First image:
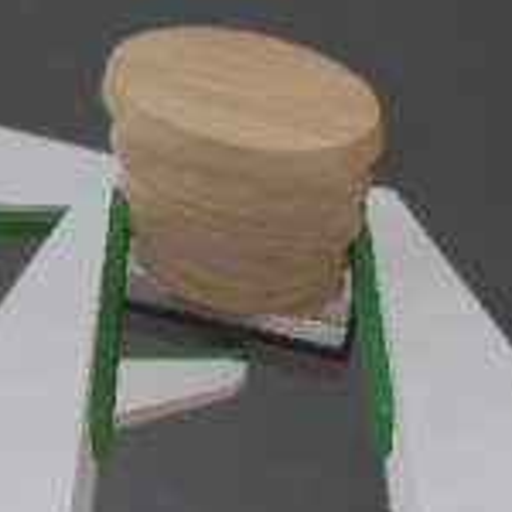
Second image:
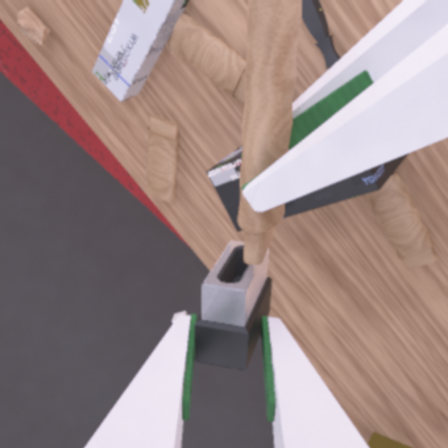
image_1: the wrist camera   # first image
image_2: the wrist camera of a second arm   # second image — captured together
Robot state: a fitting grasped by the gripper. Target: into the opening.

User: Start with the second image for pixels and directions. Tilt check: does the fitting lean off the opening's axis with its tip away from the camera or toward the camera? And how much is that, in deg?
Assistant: 0°

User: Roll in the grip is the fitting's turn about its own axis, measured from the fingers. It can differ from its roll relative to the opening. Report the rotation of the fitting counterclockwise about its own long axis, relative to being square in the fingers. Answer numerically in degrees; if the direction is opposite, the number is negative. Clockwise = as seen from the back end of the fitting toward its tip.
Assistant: -13

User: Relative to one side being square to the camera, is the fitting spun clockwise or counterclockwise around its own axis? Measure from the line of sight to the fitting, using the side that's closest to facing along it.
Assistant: Clockwise

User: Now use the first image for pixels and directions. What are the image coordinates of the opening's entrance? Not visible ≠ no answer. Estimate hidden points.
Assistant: [245, 257]

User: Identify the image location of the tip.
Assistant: [236, 288]

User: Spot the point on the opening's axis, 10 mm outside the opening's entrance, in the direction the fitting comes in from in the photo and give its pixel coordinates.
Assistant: [246, 232]

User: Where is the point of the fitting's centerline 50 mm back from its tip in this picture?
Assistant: [242, 129]

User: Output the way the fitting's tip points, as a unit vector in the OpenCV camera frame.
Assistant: [-0.05, 0.34, 0.94]

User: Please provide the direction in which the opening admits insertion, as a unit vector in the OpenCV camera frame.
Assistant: [-0.05, 0.34, 0.94]

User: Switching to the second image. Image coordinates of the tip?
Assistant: [259, 247]

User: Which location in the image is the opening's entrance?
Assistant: [237, 263]

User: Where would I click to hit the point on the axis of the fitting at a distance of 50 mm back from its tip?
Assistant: [273, 38]

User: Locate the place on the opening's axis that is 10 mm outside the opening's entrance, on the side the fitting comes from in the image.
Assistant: [239, 228]

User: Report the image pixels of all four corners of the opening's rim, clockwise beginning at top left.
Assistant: [238, 245], [256, 247], [237, 283], [216, 279]

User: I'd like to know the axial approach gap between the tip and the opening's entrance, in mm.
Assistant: 5.3 mm

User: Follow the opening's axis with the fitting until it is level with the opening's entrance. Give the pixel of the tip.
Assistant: [258, 265]

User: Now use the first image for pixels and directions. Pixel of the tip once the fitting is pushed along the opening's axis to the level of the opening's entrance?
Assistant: [236, 300]

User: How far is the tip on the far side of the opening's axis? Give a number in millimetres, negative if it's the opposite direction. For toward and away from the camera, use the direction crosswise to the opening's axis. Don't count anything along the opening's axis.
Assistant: -5.5

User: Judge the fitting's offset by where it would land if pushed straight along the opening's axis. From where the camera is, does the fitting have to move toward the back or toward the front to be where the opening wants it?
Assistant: back
